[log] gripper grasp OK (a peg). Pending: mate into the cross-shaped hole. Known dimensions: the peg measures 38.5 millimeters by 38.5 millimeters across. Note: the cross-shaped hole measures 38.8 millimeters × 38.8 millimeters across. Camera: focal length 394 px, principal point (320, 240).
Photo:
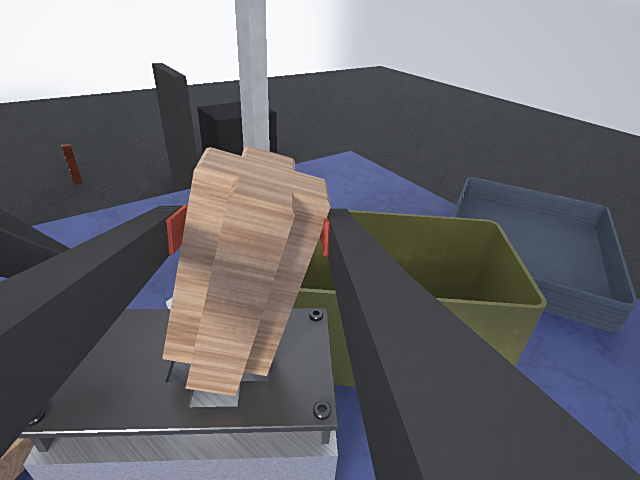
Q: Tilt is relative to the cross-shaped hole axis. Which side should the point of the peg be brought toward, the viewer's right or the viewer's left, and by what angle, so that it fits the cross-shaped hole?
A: The viewer's right, 15°
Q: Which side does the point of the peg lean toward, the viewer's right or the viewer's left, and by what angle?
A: The viewer's left, 15°
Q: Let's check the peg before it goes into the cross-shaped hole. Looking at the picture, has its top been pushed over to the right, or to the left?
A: Right
